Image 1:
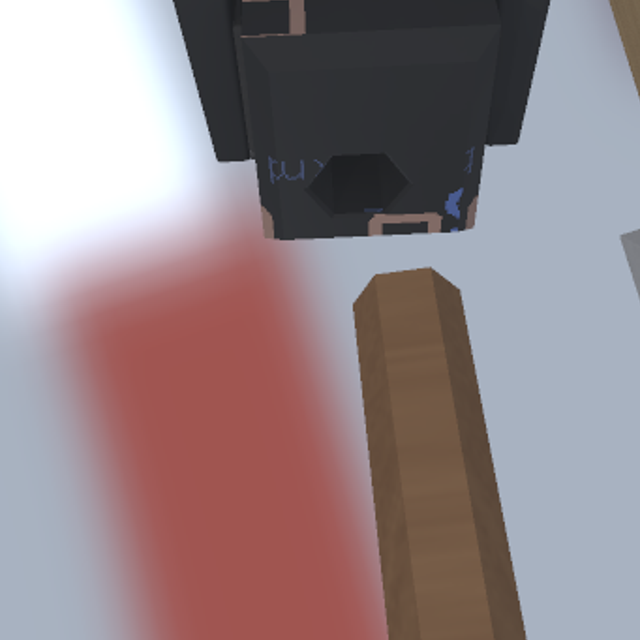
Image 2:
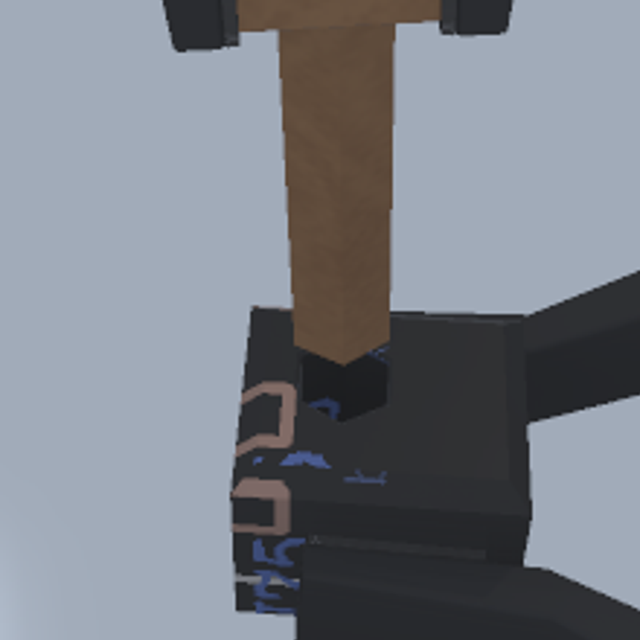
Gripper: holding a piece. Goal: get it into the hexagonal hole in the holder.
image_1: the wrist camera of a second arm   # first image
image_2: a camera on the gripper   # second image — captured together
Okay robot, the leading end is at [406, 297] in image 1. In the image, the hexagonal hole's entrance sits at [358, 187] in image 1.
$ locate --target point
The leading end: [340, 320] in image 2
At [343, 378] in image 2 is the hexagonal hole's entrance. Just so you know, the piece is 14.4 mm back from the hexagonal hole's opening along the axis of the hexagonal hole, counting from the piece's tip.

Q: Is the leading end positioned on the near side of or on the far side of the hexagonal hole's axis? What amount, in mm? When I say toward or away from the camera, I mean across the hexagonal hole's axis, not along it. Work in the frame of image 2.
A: Near side, 4 mm

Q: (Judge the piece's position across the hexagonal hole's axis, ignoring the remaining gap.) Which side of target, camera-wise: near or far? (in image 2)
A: Near.

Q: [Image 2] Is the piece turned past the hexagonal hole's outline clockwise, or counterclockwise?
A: counterclockwise

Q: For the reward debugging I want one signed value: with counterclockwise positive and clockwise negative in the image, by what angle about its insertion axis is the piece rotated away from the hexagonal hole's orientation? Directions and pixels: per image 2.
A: 6°

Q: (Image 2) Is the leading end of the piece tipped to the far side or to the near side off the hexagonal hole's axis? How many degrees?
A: Far side, 2°

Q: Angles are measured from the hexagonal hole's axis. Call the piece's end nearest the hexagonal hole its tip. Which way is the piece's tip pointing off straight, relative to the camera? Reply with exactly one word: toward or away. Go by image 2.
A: away

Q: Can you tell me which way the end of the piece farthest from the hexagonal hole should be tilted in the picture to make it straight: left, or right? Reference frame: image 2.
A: Right
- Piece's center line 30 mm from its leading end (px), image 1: [452, 607]
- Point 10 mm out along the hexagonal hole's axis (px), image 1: [365, 260]
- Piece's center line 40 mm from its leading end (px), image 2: [334, 20]
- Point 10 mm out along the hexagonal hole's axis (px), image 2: [346, 319]
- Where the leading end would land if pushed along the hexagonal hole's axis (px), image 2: [337, 407]
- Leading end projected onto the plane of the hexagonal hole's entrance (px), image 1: [393, 188]
